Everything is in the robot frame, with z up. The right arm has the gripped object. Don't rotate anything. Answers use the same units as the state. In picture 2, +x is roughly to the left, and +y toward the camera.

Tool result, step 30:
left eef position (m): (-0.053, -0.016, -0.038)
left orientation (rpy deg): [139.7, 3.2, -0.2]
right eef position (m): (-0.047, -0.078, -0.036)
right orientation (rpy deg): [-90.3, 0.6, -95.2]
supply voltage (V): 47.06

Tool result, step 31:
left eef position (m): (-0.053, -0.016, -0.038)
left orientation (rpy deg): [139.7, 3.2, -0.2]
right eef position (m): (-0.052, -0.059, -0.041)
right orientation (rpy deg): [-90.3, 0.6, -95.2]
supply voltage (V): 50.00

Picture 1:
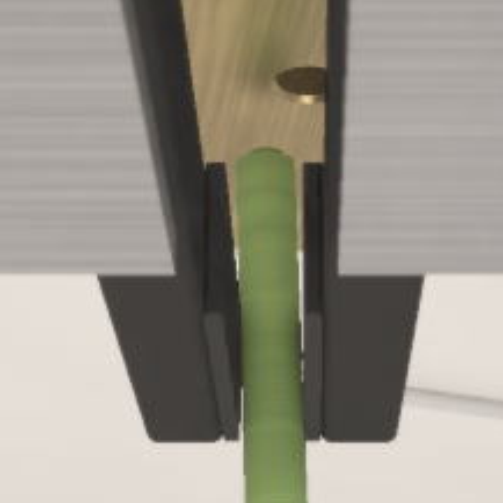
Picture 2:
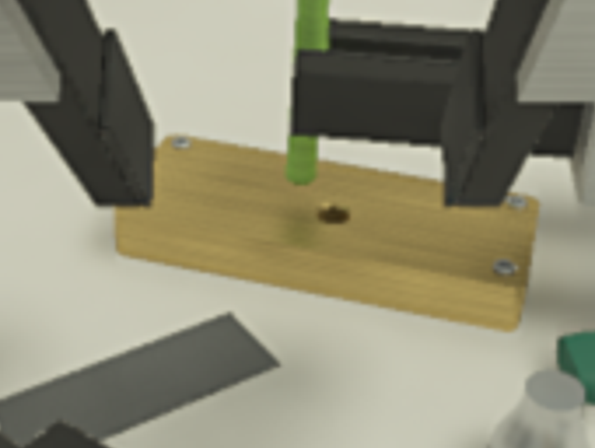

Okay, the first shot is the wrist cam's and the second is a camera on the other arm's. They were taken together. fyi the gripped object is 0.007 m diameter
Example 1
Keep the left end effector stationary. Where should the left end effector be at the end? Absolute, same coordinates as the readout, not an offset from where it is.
(-0.053, -0.016, -0.038)
